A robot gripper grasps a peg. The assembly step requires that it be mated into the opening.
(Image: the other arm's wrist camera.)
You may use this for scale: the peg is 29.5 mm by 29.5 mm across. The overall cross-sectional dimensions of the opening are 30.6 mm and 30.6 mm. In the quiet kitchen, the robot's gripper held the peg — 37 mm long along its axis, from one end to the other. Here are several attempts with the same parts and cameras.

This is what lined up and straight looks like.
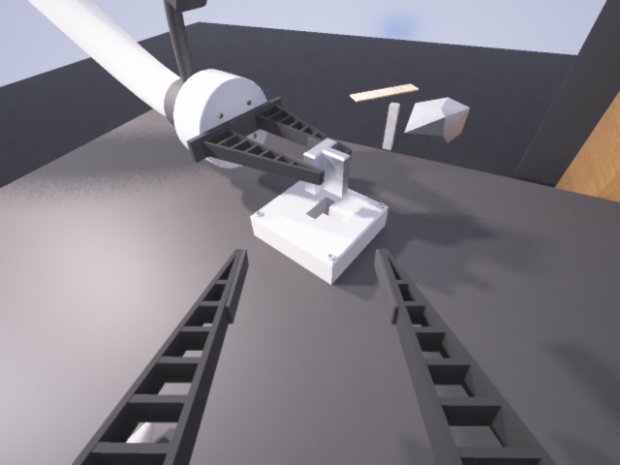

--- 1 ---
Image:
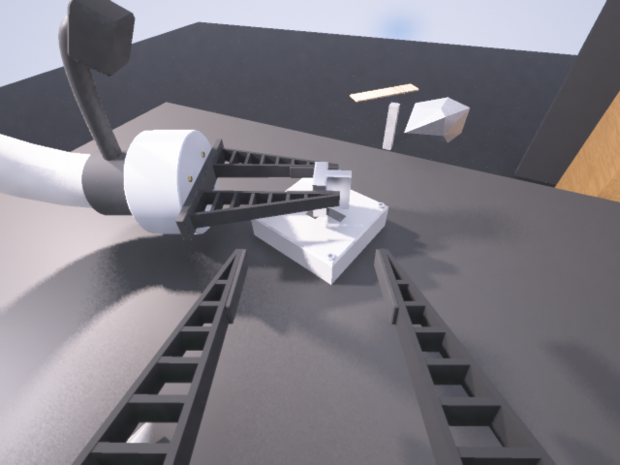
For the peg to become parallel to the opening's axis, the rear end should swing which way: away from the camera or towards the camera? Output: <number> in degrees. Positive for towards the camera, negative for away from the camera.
-3

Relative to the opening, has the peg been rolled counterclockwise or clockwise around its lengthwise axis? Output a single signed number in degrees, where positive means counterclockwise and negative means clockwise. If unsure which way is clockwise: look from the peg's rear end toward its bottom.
33

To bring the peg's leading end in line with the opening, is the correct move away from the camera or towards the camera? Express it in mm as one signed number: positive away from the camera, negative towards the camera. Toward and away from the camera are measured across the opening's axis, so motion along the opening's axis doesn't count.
1.6

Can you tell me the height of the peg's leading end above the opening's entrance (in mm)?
8.4 mm

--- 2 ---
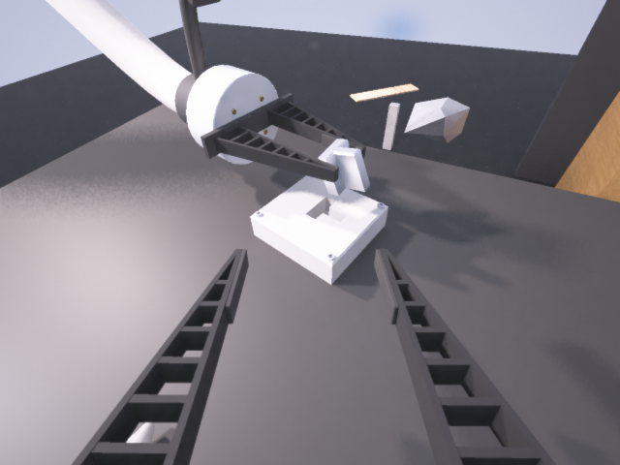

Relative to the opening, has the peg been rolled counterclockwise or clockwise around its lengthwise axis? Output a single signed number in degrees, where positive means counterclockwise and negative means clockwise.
0

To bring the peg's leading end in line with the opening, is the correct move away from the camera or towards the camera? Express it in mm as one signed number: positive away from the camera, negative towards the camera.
-4.8

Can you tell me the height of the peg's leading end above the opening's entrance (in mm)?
25.7 mm

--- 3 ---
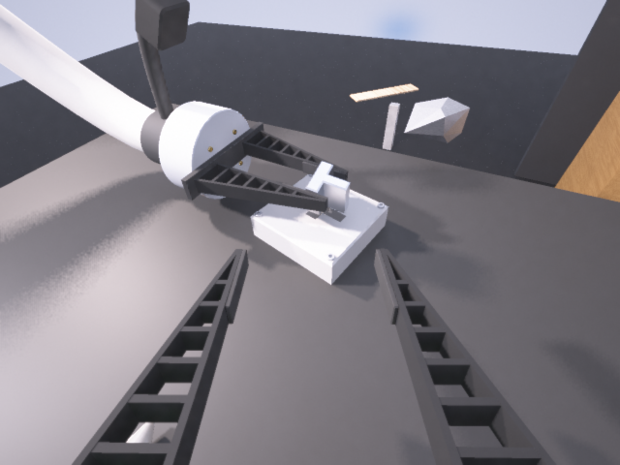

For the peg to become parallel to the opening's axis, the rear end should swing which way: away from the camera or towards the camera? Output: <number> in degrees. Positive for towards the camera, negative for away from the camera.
-17

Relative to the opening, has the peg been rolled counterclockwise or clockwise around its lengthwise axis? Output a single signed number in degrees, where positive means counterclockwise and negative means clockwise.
11

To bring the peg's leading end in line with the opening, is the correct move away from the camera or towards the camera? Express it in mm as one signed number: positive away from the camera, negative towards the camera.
-2.5

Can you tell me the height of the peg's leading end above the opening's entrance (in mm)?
6.8 mm

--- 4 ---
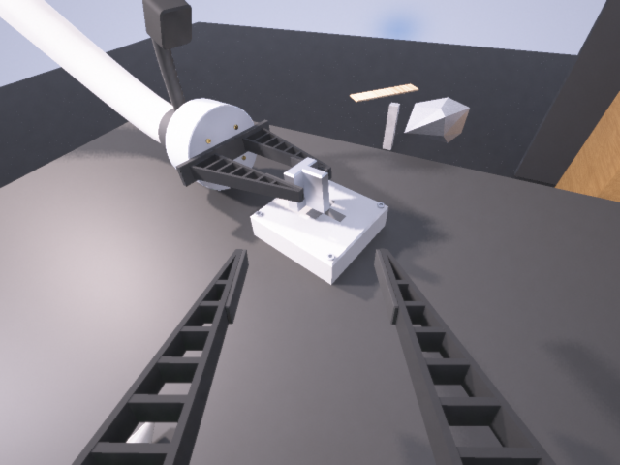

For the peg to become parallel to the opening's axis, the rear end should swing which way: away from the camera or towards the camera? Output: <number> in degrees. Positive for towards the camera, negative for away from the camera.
3

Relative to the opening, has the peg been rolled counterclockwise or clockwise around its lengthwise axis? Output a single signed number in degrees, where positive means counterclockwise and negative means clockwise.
0

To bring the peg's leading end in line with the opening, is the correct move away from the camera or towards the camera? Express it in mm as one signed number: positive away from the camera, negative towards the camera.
4.5

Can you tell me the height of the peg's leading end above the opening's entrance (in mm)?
11.1 mm
